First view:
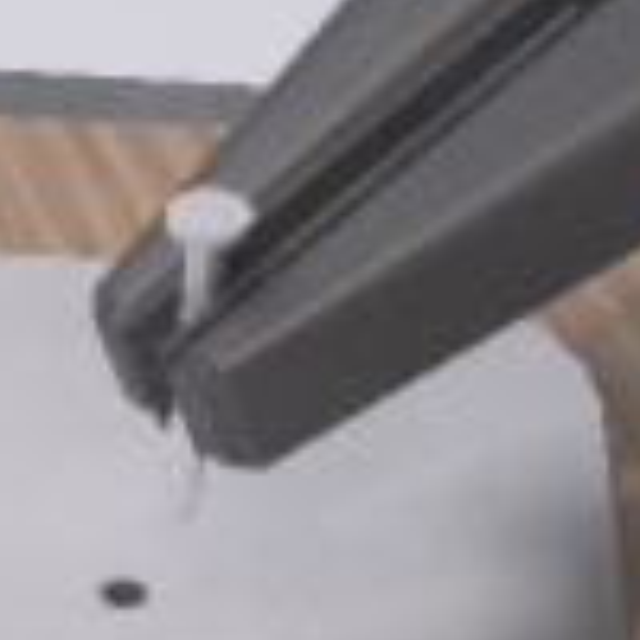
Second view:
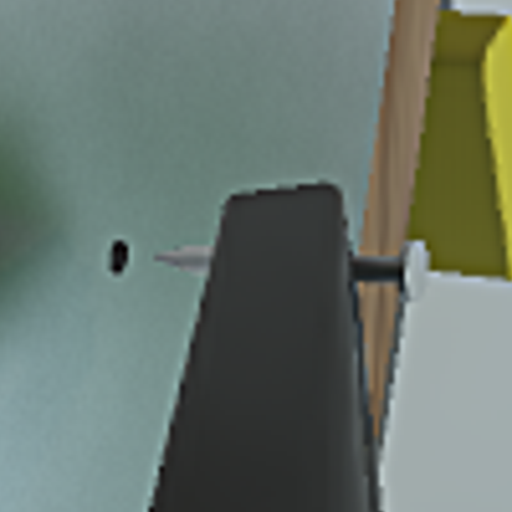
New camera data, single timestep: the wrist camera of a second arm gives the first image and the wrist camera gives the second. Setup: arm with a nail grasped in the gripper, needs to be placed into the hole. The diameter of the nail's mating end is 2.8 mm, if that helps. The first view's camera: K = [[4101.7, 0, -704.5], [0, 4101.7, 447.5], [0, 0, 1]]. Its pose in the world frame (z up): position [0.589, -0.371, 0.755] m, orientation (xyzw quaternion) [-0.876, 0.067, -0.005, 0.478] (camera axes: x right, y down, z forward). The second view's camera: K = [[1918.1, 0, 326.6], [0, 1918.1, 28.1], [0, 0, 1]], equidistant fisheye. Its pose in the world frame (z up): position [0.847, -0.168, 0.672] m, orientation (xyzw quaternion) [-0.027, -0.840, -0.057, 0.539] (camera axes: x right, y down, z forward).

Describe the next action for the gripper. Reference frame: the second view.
Swing the nail's tail end 4° toward the bottom of the picture, pivoting on its tip. Move the nail 0.6 mm toward the bottom of the picture and 3.8 mm away from the viewer. Then guide it straight in.
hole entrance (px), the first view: [124, 593]
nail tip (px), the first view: [179, 531]
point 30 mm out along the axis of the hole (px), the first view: [146, 261]
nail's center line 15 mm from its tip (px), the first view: [194, 372]
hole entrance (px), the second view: [118, 257]
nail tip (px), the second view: [155, 256]
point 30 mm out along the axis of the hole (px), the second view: [375, 292]
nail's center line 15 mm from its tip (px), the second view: [284, 264]
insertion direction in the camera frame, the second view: [-0.91, -0.07, 0.41]
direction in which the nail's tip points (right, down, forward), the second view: [-0.91, 0.00, 0.41]
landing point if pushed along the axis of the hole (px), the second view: [101, 249]
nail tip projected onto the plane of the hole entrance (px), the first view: [173, 600]
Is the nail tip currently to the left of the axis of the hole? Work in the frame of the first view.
no
